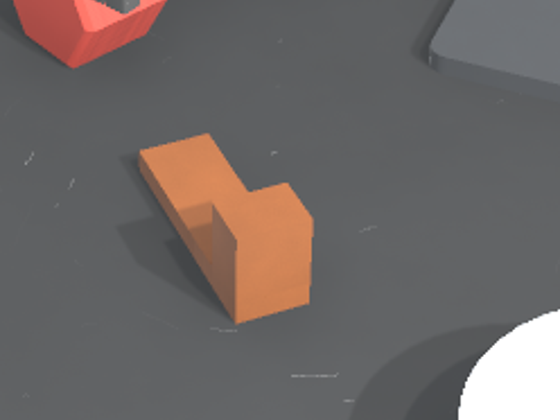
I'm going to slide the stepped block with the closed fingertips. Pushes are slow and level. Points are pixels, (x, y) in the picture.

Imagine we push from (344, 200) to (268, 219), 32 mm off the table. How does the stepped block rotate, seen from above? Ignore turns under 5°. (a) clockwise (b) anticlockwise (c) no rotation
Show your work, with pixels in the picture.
In the picture, it goes mostly left.
The center of mass is at (237, 232). Projected to the push's height, it's at (238, 199).
The push's line passes below the center of mass.
Pushing left, below the center of mass, turns it clockwise.
Answer: a
